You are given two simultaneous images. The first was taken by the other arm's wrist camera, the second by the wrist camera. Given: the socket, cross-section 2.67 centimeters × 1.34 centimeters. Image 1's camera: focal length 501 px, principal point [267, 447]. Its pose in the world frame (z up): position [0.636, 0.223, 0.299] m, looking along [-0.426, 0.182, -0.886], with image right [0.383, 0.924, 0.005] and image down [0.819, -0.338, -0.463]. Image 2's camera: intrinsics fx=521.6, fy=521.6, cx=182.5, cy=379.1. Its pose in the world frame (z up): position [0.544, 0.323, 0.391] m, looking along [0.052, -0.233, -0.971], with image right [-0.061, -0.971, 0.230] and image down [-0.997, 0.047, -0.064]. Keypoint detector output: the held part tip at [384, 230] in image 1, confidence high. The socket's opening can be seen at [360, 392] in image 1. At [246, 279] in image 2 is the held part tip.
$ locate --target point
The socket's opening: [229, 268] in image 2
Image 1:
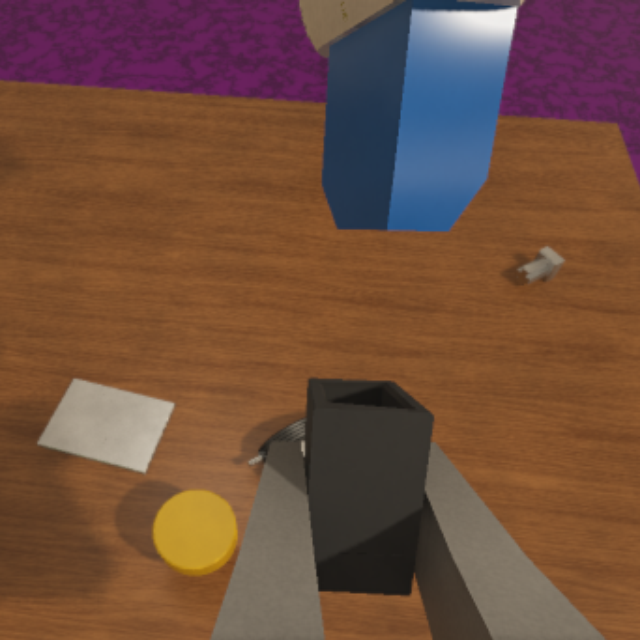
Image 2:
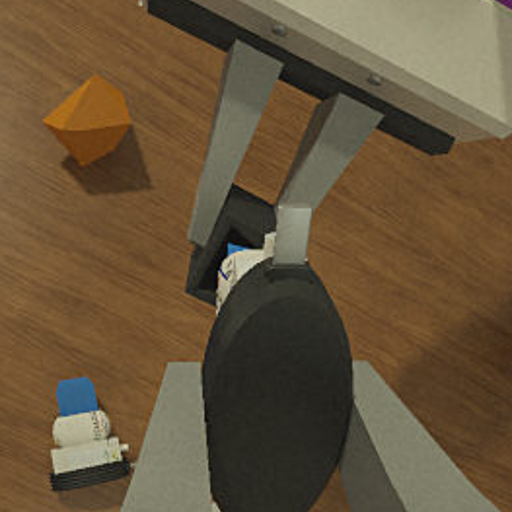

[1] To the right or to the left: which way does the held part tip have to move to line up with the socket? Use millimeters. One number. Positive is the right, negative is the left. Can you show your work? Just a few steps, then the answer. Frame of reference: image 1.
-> Tip at [384, 230], socket at [360, 392]
Gap along the axis ≈ 28.2 mm
Pushed straight in, it lands at [369, 404]
Its miss has a component of 9.3 px to the right
Scale that way ≈ 5.48 px/mm
Offset = 9.3 / 5.48 = 1.7 mm
Answer: -1.7

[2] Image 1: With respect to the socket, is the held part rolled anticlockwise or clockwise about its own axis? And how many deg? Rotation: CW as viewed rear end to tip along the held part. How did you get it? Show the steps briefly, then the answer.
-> Across its tip, its midline runs from [360, 229] to [408, 230]
Matched to the socket, that would run from [355, 229] to [414, 230]
So it's rolled about 26° anticlockwise
Answer: 26 degrees anticlockwise

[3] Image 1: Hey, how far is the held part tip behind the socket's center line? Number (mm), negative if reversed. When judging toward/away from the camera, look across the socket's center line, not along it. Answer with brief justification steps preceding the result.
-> Image 1: tip at [384, 230], socket at [360, 392]
Image 2: tip at [246, 279], socket at [229, 268]
Let g be the gap along the axis, d the offset away from image 1's camera, and s the offset to the right in image 1
s ≈ 1.7 mm
In image 1 it looks 25.8 mm out along the axis: 0.98 g + 0.17 d = 25.8
In image 2 it looks 3.3 mm out along the axis: 0.44 g + 0.73 d - 0.52 s = 3.3
Solving: g = 28.3 mm, d = -11.3 mm
Answer: -11.3

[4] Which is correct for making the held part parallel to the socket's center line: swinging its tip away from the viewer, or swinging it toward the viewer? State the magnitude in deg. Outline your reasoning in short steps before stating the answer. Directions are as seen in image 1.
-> Tip at [384, 230]
20 mm back along its center line: [401, 77]
If it were straight, that would be at [398, 83]
The difference has a component of 7.0 px toward the viewer
At about 2.88 px/mm, that's 7.0 / 2.88 = 2.4 mm
Its rear end leans asin(2.4 / 20) = 7° that way, so its tip points away from the viewer
Answer: 7 degrees toward
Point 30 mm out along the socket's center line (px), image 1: [374, 227]
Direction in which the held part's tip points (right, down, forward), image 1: [-0.02, 0.91, 0.40]
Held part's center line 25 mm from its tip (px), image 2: [252, 315]
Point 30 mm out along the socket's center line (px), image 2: [227, 311]
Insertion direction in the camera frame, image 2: [0.09, -0.62, 0.78]
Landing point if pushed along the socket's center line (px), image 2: [245, 241]

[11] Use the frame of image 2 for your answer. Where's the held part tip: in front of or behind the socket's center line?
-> In front

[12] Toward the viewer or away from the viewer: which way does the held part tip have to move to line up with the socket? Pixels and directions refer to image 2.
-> Away

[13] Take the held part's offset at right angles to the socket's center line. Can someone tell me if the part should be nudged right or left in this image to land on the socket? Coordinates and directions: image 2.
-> It should be nudged left.
